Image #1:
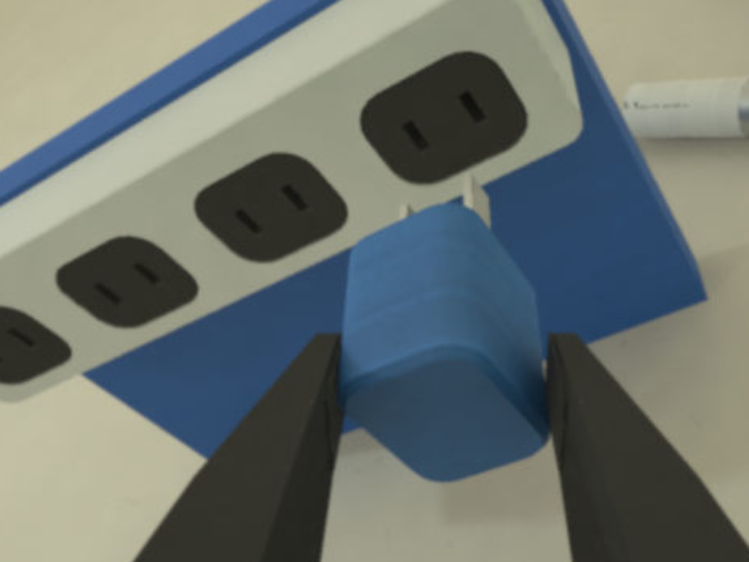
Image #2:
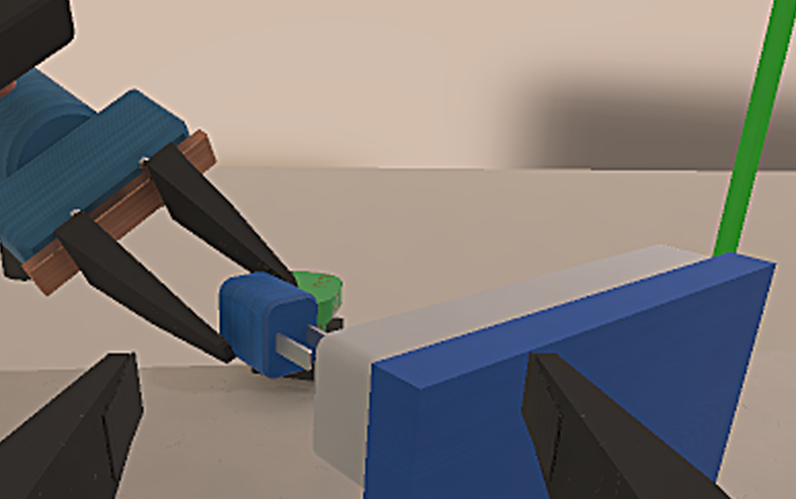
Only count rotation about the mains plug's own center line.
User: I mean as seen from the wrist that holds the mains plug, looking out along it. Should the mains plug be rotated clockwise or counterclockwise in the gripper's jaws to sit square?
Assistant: clockwise
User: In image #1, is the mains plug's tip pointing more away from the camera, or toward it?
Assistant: away
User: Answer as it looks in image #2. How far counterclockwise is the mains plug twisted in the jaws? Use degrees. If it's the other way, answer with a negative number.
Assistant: -30.7
